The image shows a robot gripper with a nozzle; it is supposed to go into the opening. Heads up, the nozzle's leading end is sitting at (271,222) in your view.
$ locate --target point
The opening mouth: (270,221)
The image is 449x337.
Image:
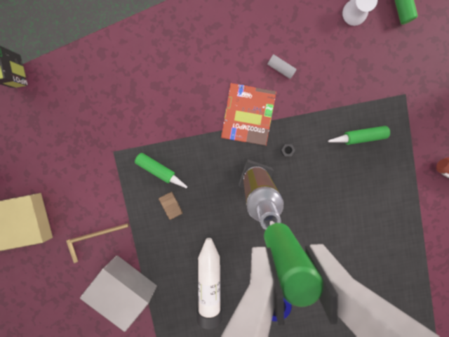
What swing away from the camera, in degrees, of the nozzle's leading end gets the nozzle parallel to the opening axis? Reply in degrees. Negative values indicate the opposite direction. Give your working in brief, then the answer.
If it were straight, the nozzle would be seen about 27° from end-on
It's seen about 21° from end-on
Its rear end leans 27 - 21 = 6° toward the camera, so its leading end points away from the camera
So: -6

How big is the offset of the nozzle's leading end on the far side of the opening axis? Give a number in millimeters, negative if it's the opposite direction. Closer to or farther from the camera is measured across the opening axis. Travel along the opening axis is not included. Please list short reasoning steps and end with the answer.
Leading end at (271,222), opening at (270,221)
Gap along the axis ≈ 8.8 mm
Pushed straight in, it lands at (269,215)
Its miss has a component of 5.9 px toward the camera
Scale that way ≈ 1.49 px/mm
Offset = 5.9 / 1.49 = 4.0 mm
So: -4.0

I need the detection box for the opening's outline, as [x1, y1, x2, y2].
[263, 215, 277, 228]

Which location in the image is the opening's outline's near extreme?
(268,215)

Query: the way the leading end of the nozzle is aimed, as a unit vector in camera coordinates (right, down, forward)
[0.06, -0.10, 0.99]
